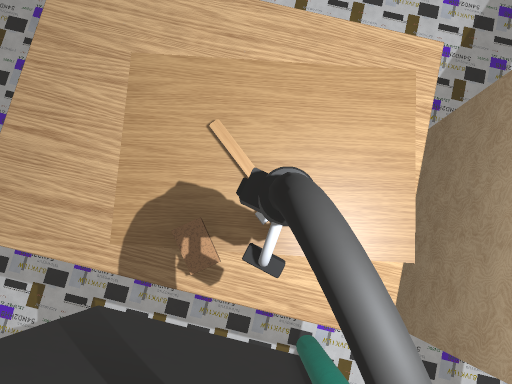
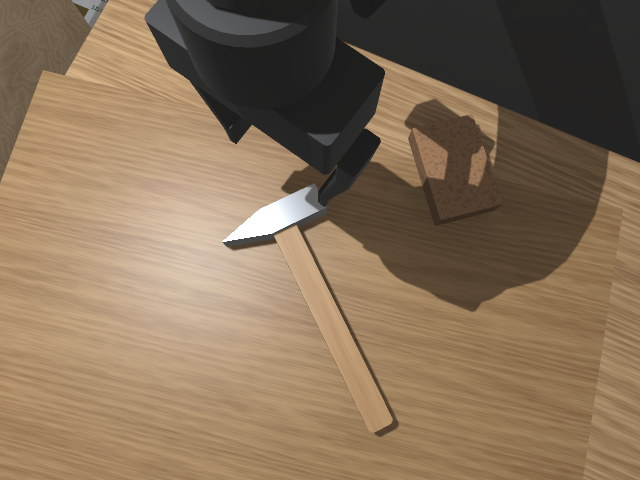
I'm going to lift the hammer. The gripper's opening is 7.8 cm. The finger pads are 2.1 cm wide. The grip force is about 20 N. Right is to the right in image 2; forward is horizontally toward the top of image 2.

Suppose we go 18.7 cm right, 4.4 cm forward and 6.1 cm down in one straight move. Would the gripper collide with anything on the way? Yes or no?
No
